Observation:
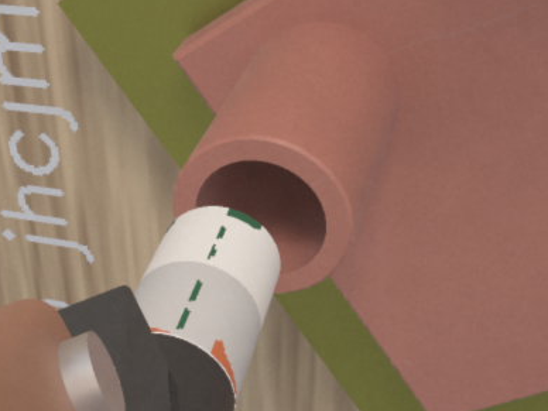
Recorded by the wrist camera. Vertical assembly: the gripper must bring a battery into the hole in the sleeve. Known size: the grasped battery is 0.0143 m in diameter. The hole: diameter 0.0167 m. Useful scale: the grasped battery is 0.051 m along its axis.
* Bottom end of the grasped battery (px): (220, 257)
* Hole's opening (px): (259, 219)
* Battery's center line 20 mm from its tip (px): (177, 360)
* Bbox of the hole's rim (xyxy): [195, 160, 326, 274]
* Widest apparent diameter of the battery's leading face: 121 px
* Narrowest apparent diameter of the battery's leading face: 99 px
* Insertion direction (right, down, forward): [0.36, -0.60, 0.72]
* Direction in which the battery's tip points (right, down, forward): [0.30, -0.57, 0.76]
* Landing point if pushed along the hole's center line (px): (241, 217)
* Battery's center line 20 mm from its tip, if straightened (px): (164, 365)
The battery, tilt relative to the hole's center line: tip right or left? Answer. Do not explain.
Left
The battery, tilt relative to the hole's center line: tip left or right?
Left
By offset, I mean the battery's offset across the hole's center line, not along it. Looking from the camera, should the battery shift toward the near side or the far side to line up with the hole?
Near side
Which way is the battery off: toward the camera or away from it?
Away from the camera, 1 mm.
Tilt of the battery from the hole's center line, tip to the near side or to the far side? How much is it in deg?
Far side, 4 degrees
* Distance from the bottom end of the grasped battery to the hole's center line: 2 mm
